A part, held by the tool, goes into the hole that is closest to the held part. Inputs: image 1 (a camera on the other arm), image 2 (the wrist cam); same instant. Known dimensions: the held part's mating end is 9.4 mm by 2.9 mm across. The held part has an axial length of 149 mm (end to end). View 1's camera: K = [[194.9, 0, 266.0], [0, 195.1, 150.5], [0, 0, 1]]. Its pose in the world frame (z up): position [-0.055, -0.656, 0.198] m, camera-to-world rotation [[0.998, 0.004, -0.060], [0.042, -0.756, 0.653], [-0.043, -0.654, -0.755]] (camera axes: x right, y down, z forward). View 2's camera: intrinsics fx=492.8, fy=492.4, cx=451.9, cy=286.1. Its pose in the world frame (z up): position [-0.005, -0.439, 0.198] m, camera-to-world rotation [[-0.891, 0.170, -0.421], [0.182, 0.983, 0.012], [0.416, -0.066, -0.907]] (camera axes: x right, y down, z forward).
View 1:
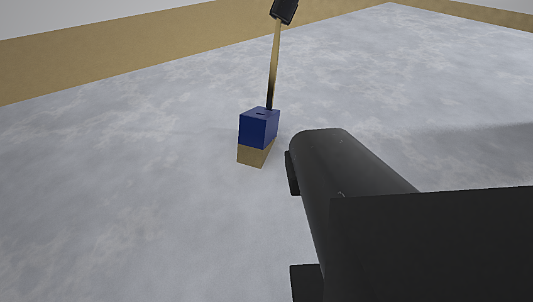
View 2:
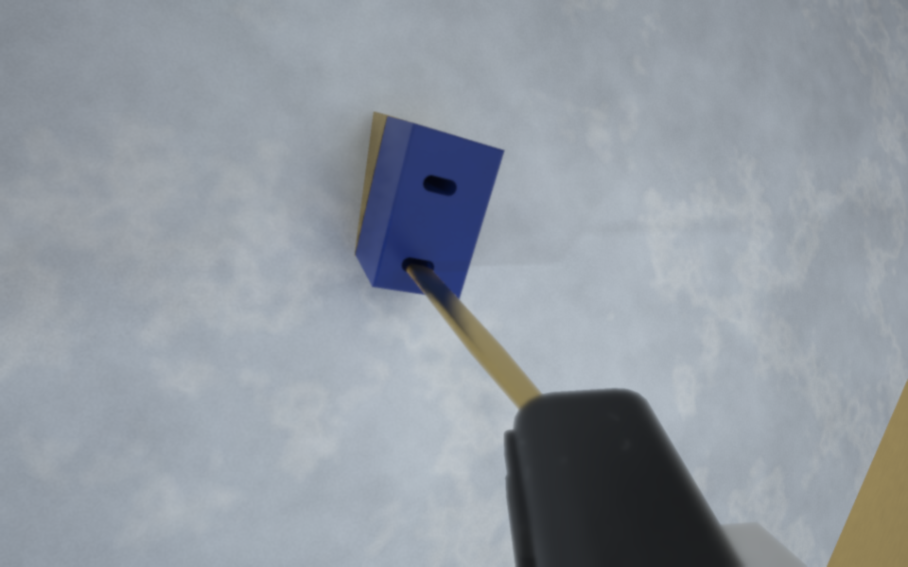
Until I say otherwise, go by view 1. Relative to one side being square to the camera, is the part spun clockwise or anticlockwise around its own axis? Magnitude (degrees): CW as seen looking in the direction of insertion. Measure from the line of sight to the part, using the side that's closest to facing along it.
Unclear from this view: probably between 29° clockwise and 36° anticlockwise. I'd look again from closer, or from another side.

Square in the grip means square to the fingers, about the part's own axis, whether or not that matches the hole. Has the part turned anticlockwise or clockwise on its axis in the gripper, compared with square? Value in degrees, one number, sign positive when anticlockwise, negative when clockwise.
-21
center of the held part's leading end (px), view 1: (268, 109)
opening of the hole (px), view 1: (268, 109)
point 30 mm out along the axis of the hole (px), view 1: (271, 86)
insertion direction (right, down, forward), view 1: [-0.11, 0.90, 0.43]
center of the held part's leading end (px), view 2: (416, 267)
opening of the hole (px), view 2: (418, 266)
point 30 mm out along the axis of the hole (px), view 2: (445, 299)
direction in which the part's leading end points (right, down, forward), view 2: [-0.33, -0.35, 0.87]
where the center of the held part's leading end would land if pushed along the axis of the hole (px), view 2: (416, 267)
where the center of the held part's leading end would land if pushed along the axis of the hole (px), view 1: (268, 109)
